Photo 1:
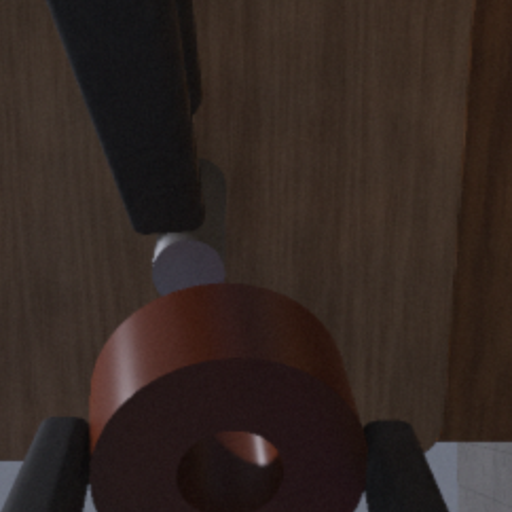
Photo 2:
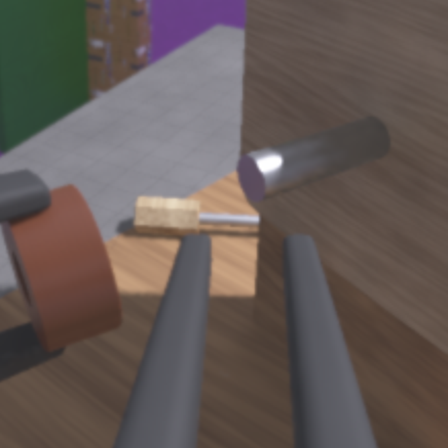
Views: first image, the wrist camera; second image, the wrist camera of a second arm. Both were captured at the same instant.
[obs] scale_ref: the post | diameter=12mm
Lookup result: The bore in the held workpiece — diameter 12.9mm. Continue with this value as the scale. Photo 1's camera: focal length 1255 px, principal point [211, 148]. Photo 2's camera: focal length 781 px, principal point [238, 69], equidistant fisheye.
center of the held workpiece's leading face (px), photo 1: [218, 391]
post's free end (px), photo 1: [188, 273]
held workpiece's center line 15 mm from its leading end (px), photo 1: [228, 466]
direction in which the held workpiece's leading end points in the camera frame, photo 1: [-0.08, -0.42, 0.90]
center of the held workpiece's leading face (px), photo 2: [93, 256]
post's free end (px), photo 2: [250, 178]
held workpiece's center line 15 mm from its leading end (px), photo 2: [28, 276]
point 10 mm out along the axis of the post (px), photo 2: [216, 189]
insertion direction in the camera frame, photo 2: [0.82, -0.19, 0.54]
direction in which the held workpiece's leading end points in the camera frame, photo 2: [0.88, -0.24, 0.41]
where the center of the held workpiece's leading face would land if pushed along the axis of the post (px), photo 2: [256, 202]
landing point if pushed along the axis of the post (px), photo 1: [221, 258]

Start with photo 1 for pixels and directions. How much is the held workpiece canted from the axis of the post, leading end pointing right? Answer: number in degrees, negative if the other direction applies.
-6

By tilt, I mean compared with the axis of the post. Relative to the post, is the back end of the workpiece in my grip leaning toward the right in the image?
Yes

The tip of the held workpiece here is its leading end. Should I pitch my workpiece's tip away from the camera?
Yes.

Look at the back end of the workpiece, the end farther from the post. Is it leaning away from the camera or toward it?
Away

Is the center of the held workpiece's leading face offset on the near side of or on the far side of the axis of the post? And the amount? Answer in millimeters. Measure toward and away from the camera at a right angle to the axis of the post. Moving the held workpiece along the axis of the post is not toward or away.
near side, 3.0 mm

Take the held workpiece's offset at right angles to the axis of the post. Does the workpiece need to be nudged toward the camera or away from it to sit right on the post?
Away from it

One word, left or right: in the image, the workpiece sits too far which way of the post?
right

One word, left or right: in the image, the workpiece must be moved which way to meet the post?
left
